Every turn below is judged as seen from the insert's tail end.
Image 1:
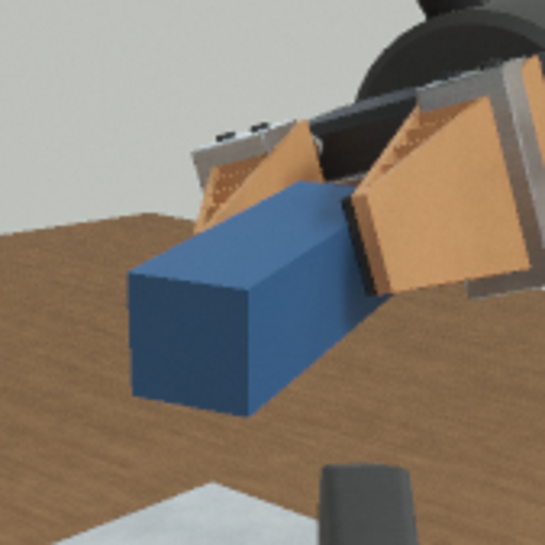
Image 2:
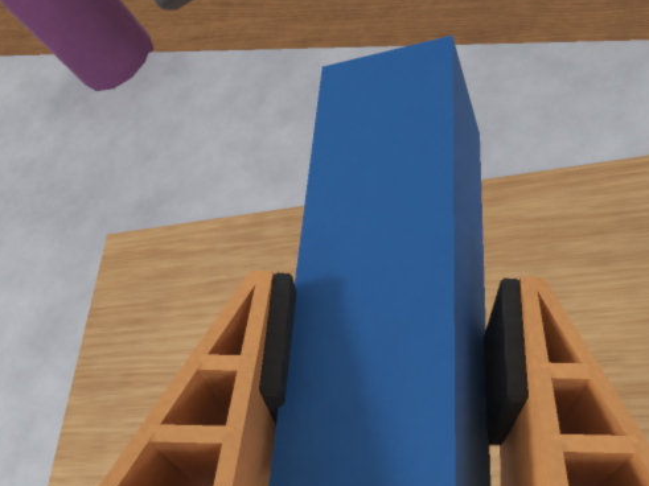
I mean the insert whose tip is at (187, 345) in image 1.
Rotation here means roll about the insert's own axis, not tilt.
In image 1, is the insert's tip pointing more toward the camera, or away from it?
toward
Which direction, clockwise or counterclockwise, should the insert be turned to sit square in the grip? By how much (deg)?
clockwise, 18°
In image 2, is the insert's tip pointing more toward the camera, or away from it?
away
